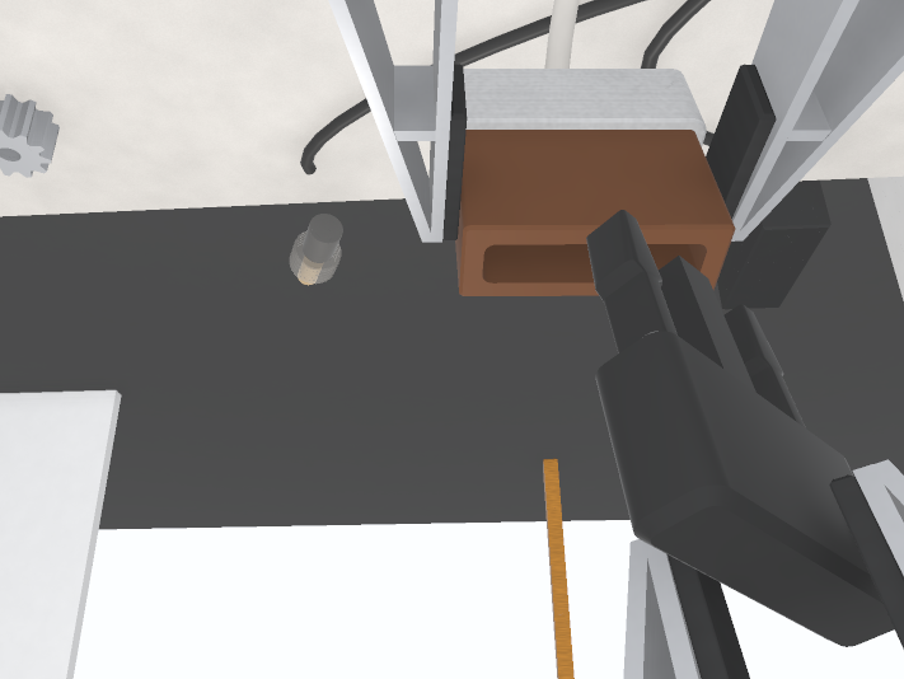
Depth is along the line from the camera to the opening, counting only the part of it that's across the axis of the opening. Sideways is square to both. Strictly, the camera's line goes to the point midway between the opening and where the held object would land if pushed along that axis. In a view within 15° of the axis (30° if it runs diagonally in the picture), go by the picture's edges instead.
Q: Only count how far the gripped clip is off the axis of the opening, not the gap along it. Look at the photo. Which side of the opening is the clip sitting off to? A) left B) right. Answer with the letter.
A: B
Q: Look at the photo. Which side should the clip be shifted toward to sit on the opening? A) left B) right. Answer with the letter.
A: A
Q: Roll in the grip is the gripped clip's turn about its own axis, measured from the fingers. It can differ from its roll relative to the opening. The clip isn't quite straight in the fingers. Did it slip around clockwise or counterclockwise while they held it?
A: It slipped around counterclockwise, 19 degrees.
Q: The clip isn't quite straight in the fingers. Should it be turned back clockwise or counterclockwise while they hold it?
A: It should be turned back clockwise, 19 degrees.
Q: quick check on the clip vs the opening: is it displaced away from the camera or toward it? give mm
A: toward the camera, 5 mm
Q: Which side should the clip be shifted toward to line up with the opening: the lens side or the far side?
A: the far side
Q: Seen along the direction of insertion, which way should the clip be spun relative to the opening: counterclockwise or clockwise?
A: It should be spun counterclockwise.
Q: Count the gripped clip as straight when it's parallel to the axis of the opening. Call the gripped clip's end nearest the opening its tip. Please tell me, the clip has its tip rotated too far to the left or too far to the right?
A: Too far to the left.
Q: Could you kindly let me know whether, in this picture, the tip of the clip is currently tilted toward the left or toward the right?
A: The tip is tilted toward the left.
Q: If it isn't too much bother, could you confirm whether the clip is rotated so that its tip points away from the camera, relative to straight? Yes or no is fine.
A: Yes
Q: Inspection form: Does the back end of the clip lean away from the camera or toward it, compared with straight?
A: The back end leans 2° toward the camera.
